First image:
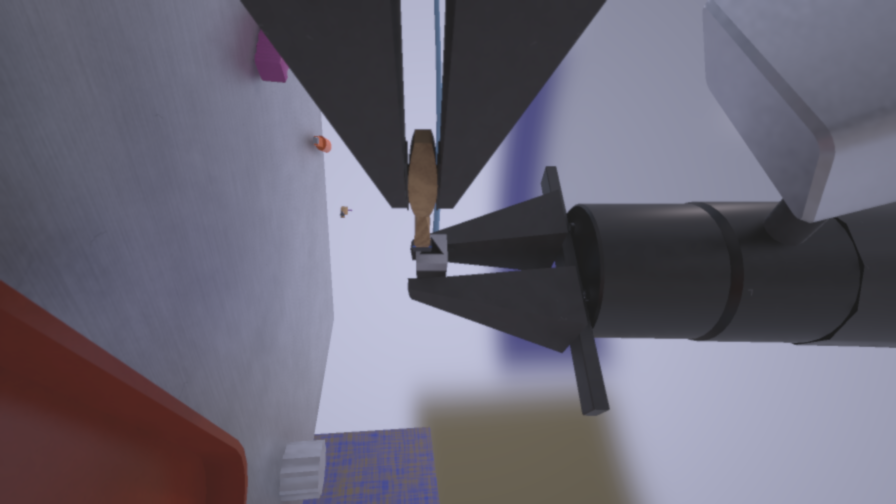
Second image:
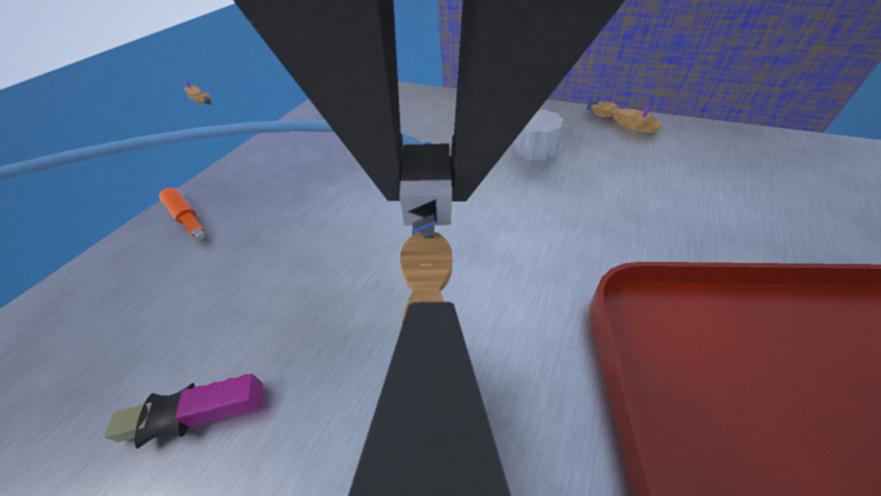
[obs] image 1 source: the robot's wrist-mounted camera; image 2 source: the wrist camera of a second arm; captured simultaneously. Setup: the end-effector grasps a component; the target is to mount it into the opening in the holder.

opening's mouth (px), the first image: [431, 248]
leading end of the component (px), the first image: [422, 247]
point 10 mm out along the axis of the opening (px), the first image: [432, 234]
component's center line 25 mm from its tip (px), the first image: [422, 209]
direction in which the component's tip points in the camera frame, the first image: [-0.04, 0.54, 0.84]
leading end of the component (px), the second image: [427, 222]
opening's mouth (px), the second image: [426, 211]
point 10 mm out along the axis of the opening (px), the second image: [426, 237]
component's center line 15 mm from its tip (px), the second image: [426, 262]
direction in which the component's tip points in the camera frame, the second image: [0.00, -0.80, 0.59]
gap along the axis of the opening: 0.8 mm
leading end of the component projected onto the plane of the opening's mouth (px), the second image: [427, 220]
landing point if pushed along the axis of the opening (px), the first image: [422, 248]
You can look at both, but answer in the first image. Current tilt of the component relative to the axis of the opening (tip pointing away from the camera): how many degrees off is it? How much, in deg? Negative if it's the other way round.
0
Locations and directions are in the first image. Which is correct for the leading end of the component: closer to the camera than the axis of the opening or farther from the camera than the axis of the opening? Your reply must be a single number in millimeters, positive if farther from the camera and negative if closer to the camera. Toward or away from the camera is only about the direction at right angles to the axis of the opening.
0.0
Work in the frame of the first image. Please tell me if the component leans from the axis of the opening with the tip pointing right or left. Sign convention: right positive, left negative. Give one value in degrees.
0
